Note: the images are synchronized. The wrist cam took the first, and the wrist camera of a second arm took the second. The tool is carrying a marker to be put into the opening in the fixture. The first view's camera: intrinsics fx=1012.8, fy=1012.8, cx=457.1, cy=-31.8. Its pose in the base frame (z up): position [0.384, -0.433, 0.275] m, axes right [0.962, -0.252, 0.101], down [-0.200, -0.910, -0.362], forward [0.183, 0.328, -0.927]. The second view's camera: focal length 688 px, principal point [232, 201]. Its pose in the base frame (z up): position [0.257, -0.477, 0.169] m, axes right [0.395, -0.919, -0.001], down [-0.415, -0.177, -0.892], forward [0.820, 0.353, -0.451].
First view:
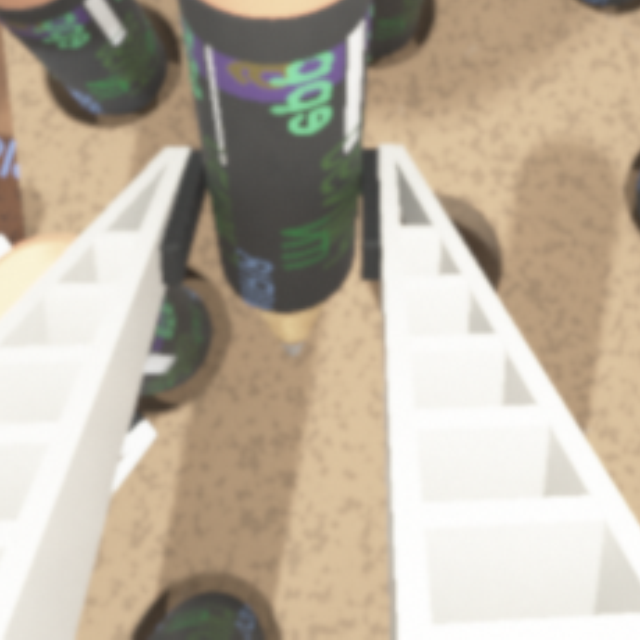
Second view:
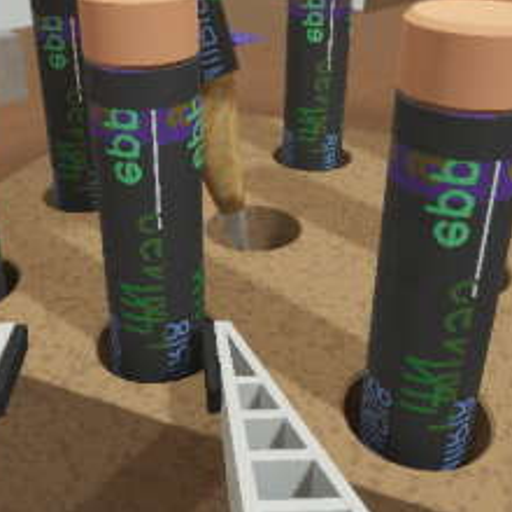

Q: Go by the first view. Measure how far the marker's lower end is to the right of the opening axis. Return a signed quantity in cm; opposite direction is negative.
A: -2.45
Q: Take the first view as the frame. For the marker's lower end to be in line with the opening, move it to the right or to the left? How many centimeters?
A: Right, 2.45 cm
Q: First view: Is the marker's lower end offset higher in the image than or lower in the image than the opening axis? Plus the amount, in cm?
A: Lower, 1.54 cm
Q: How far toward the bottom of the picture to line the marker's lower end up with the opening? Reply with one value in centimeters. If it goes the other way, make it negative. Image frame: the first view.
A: -1.54
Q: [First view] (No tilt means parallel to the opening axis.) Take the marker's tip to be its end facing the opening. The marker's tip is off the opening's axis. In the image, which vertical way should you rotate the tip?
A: Up
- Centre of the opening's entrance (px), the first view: [435, 261]
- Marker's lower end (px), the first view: [293, 350]
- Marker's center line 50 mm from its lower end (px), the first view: [286, 206]
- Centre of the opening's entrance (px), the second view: [253, 225]
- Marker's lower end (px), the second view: [243, 250]
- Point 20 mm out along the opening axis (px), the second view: [254, 154]
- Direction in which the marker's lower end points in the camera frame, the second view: [0.27, 0.94, 0.23]
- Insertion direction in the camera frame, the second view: [0.00, 0.89, 0.45]
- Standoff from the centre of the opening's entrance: 0.95 cm
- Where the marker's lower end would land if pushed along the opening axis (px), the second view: [243, 287]
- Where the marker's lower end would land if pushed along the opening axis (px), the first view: [296, 350]
